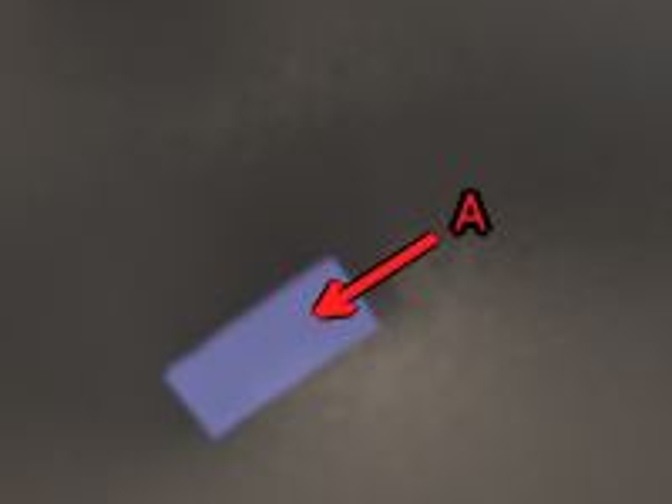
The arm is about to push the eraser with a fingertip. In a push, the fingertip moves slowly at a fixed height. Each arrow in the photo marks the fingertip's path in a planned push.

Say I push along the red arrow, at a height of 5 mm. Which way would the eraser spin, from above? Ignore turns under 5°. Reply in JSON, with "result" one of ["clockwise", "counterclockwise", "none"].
{"result": "none"}
